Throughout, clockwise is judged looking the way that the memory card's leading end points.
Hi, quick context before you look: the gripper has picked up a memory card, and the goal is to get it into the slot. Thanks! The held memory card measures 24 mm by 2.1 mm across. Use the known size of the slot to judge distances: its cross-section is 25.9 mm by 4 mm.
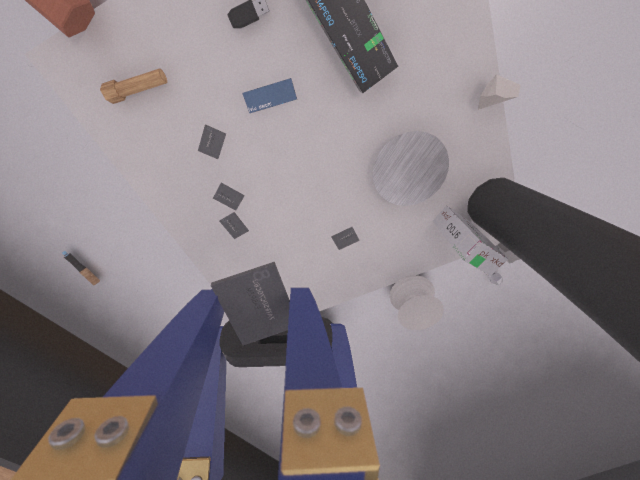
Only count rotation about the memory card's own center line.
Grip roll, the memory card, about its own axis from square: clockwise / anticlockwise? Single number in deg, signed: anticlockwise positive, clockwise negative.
+9
